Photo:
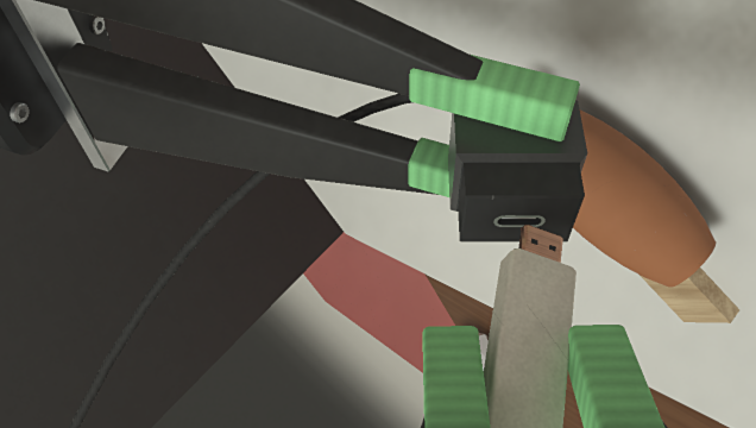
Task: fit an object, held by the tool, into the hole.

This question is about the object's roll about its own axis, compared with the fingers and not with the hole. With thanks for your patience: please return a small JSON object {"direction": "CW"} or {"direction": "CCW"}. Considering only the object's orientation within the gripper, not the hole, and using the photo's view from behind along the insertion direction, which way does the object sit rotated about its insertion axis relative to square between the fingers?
{"direction": "CW"}
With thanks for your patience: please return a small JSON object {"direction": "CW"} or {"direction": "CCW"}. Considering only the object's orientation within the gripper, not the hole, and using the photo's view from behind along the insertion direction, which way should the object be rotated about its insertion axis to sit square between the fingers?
{"direction": "CCW"}
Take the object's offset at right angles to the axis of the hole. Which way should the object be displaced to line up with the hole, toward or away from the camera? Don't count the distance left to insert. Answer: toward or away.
away
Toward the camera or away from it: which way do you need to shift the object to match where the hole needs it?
Away
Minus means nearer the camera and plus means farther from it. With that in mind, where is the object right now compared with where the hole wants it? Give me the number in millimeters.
-2.2 mm
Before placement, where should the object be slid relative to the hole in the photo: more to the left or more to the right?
It should be slid more to the left.
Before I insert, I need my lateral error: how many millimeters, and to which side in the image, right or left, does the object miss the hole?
4.0 mm, right
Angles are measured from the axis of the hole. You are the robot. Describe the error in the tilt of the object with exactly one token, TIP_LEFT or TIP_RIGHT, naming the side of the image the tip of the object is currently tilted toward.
TIP_RIGHT
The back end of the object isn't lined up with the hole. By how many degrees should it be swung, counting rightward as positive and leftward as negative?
+12°
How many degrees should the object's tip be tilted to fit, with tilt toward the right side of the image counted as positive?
-12°
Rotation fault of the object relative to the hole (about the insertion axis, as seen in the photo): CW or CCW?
CW
